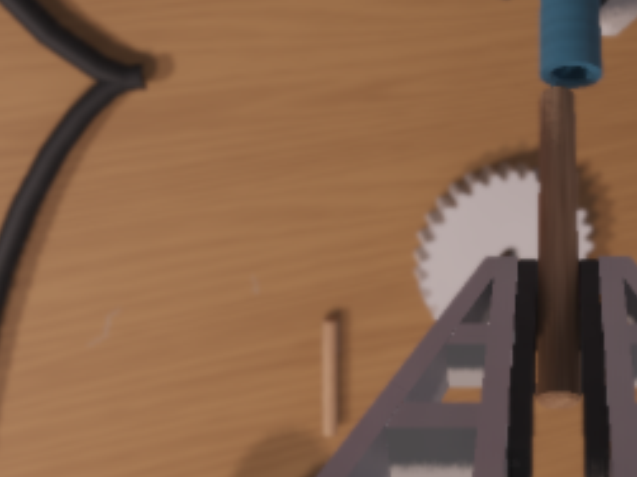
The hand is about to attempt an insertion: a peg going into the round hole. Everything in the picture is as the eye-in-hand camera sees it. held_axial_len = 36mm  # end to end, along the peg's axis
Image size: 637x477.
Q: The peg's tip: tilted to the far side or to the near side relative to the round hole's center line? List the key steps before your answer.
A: If it were straight, the peg would be seen about 65° from end-on
It's seen about 55° from end-on
Its rear end leans 65 - 55 = 10° to the near side, so its tip points to the far side
So: Far side
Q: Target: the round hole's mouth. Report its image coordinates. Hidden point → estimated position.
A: (571, 75)
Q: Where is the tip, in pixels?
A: (557, 94)
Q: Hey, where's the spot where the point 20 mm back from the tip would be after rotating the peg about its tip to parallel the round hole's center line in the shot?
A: (558, 260)
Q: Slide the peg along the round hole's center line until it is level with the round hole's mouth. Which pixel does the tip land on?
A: (557, 79)
